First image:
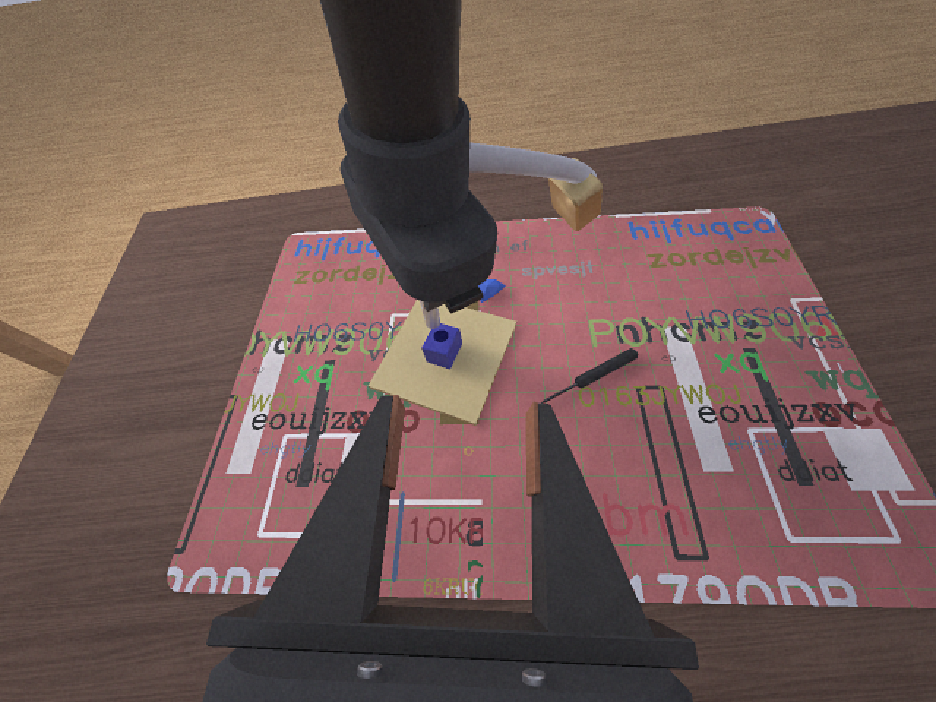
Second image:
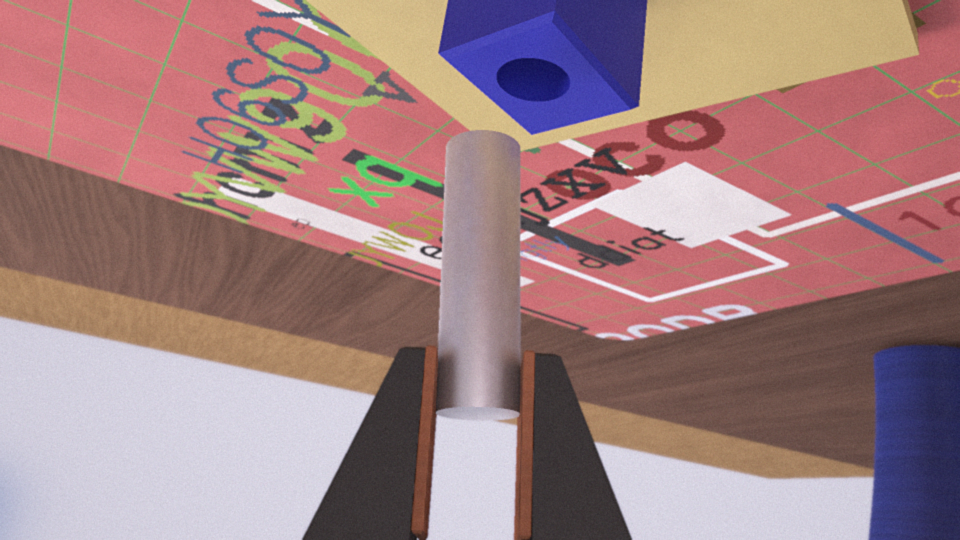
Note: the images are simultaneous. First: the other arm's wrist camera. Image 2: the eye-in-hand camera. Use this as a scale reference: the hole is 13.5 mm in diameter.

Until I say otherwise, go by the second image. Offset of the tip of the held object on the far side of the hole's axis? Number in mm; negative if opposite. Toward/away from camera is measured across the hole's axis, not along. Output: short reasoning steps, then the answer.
The second image: tip at [483, 149], hole at [533, 80]
The first image: tip at [432, 322], hole at [441, 335]
Let g be the gap along the axis, d the offset away from the second image's camera, and s the offset to the right in the second image
s ≈ -7.1 mm
In the second image it looks 12.8 mm out along the axis: 0.83 g + 0.56 d + 0.02 s = 12.8
In the first image it looks -3.8 mm across the axis (right is positive): -0.97 d + 0.24 s = -3.8
Solving: g = 14.1 mm, d = 2.2 mm
=> +2.2
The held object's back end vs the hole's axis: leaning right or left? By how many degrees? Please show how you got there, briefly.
Tip at [483, 149]
30 mm back along its center line: [480, 310]
If it were straight, that would be at [458, 309]
The difference has a component of 21.6 px right
At about 6.08 px/mm, that's 21.6 / 6.08 = 3.6 mm
Its back end leans asin(3.6 / 30) = 7° that way, so its tip points left
=> right, 7°
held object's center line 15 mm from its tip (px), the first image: [431, 313]
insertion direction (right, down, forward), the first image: [0.08, 0.48, 0.87]
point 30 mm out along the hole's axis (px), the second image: [512, 231]
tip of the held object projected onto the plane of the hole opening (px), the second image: [493, 81]
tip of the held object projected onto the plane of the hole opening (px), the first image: [435, 331]
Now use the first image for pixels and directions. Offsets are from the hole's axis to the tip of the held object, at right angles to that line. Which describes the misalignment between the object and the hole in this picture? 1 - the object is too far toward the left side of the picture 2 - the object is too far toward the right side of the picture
1
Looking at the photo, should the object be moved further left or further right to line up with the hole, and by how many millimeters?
Further right, 3.7 mm
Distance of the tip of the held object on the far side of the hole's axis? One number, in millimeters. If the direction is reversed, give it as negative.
+6.4
